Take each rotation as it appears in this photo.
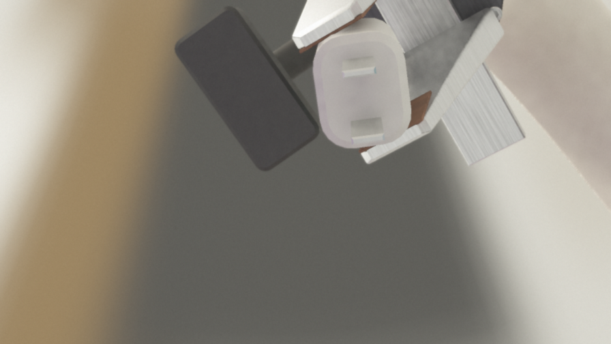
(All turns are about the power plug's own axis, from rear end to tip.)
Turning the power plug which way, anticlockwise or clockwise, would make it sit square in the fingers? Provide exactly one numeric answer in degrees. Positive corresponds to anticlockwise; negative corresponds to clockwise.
23
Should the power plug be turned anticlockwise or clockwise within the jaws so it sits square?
anticlockwise
